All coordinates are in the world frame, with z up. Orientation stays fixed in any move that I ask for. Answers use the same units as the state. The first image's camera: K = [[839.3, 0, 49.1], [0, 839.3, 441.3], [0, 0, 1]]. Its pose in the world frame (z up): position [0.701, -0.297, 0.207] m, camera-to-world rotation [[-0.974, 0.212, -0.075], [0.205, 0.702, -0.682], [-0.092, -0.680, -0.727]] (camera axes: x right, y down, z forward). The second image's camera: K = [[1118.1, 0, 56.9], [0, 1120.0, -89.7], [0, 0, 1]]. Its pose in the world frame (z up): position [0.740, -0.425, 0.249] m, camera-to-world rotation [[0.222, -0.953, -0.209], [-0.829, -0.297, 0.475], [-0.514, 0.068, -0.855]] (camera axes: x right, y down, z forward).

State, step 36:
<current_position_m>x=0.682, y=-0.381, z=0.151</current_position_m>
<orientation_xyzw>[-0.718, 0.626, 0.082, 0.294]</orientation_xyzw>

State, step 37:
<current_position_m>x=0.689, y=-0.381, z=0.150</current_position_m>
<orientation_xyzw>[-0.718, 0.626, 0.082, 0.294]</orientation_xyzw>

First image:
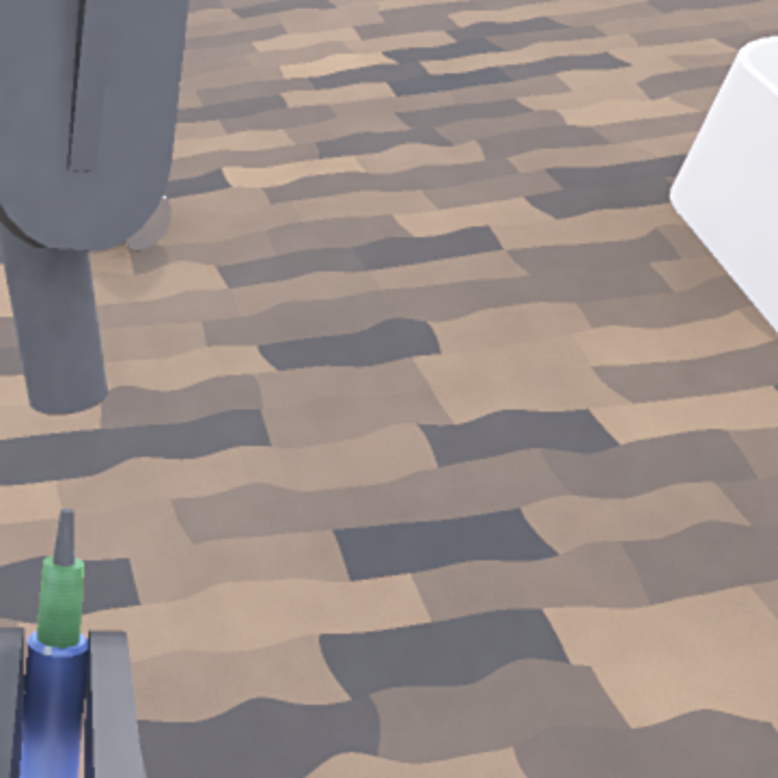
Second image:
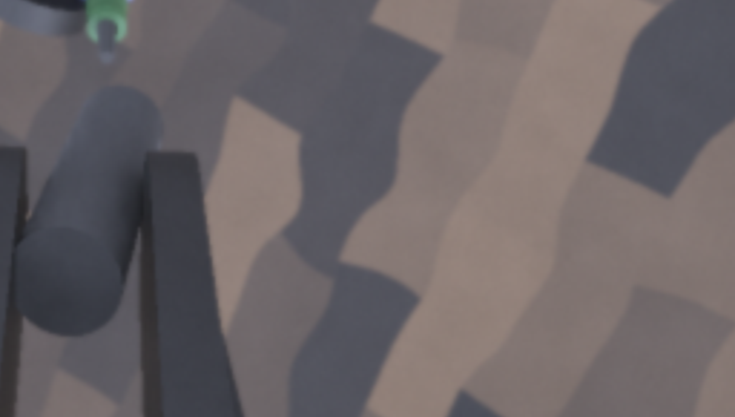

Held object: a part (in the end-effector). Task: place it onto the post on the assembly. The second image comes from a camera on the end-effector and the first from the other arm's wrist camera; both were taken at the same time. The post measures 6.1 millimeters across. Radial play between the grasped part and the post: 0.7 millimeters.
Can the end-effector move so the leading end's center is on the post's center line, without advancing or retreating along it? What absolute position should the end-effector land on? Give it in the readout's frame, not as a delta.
x=0.688, y=-0.380, z=0.151

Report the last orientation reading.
[-0.718, 0.626, 0.082, 0.294]
